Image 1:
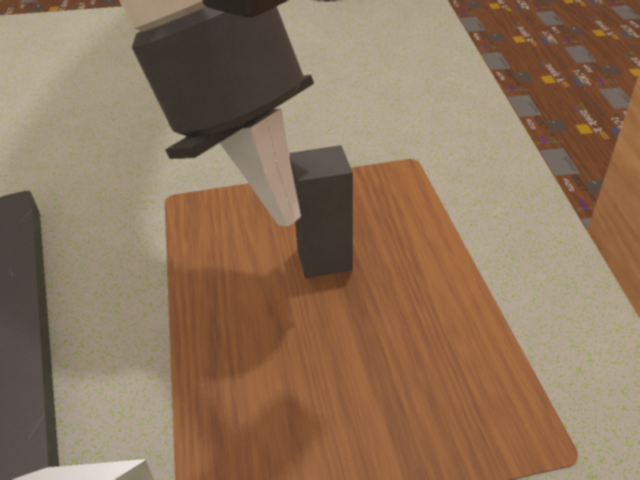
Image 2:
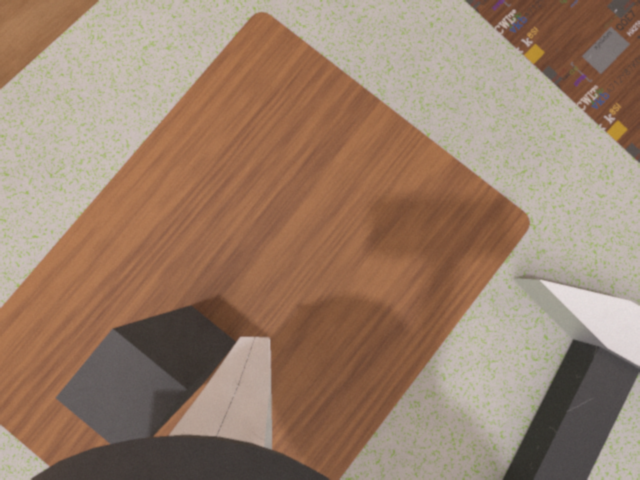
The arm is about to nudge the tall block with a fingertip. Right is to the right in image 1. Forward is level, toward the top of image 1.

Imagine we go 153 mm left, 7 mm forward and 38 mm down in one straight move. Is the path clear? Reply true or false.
true
